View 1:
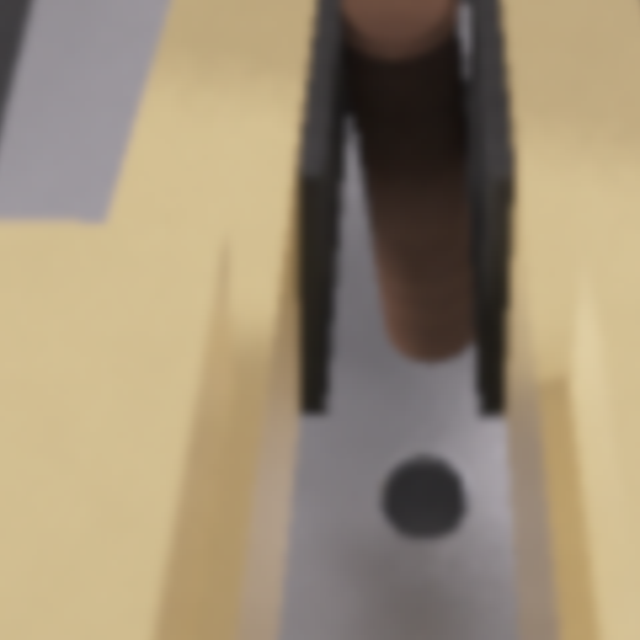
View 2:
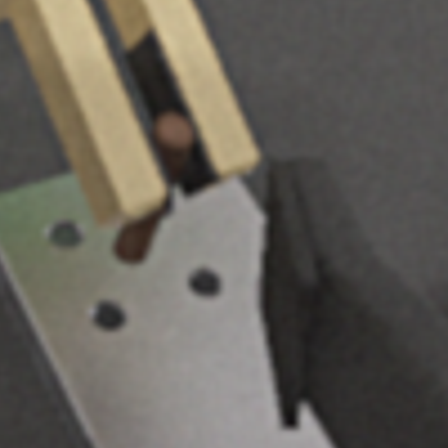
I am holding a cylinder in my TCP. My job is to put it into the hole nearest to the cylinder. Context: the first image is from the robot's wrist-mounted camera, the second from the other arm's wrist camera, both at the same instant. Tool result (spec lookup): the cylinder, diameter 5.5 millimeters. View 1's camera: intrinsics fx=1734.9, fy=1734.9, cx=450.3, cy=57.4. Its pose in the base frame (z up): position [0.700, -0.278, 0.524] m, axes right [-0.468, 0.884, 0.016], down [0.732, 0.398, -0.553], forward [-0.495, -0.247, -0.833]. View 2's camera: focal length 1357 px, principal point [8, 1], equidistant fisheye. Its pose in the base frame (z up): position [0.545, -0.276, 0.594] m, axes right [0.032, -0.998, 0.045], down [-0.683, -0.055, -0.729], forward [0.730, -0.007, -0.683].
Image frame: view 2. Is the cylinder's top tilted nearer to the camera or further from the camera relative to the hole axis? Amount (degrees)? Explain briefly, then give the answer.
If it were straight, the cylinder would be seen about 37° from end-on
It's seen about 36° from end-on
Its top leans 37 - 36 = 1° nearer to the camera, so its lower end points further from the camera
=> nearer, 1°
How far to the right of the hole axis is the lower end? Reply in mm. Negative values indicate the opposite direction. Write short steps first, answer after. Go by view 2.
Lower end at [130, 251], hole at [109, 315]
Gap along the axis ≈ 20.6 mm
Pushed straight in, it lands at [115, 328]
Its miss has a component of 8.0 px to the right
Scale that way ≈ 6.29 px/mm
Offset = 8.0 / 6.29 = 1.3 mm
=> +1.3
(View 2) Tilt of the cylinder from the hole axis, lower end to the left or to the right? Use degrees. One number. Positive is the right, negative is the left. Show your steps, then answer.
Lower end at [130, 251]
20 mm back along its center line: [160, 169]
If it were straight, that would be at [146, 164]
The difference has a component of 13.9 px to the right
At about 7.37 px/mm, that's 13.9 / 7.37 = 1.9 mm
Its top leans asin(1.9 / 20) = 5° that way, so its lower end points to the left
=> -5
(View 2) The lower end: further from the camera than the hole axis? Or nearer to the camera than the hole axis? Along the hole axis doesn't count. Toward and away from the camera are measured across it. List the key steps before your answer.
View 2: lower end at [130, 251], hole at [109, 315]
View 1: lower end at [433, 324], hole at [424, 494]
Let g be the gap along the axis, d the offset away from view 2's camera, and s the offset to the right in view 2
s ≈ 1.3 mm
In view 2 it looks 9.7 mm out along the axis: 0.56 g + 0.83 d = 9.7
In view 1 it looks 9.3 mm out along the axis: 0.33 g - 0.75 d + 0.58 s = 9.3
Solving: g = 20.7 mm, d = -2.3 mm
=> nearer
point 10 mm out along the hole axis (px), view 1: [425, 438]
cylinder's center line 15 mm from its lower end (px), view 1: [416, 176]
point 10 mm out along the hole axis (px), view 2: [116, 279]
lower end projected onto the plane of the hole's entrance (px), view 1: [431, 456]
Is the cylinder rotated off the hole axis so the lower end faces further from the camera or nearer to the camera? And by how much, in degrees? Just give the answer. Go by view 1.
nearer, 4°
